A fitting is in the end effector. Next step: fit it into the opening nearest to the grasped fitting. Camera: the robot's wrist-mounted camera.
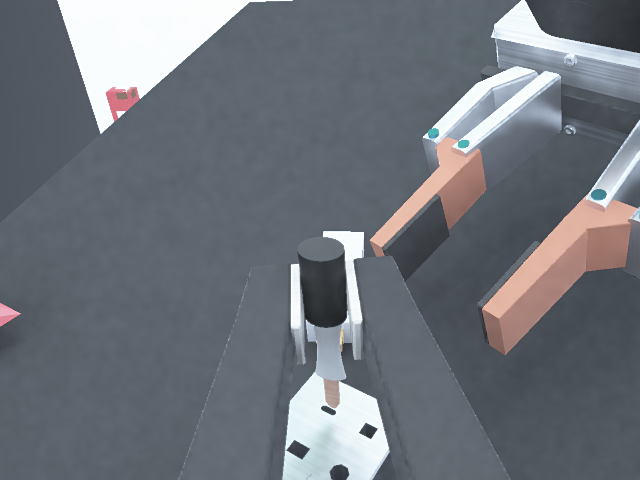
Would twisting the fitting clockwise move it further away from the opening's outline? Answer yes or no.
No
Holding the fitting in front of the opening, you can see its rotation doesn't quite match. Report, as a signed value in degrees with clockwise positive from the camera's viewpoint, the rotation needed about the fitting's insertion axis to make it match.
+17 degrees
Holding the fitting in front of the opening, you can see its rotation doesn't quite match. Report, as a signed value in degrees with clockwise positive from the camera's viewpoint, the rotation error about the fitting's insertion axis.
-17 degrees
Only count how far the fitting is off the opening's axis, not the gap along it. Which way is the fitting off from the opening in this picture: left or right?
right
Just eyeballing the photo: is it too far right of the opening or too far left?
It's too far right.
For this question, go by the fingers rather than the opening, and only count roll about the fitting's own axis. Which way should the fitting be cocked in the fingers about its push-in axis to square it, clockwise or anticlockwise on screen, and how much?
anticlockwise, 20°
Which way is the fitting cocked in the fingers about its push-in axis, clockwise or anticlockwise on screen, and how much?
clockwise, 20°
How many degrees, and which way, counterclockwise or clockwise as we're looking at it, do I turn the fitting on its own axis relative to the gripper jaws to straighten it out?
20 degrees counterclockwise
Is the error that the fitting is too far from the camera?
No
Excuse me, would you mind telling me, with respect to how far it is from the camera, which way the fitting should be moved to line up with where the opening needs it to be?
Farther from the camera
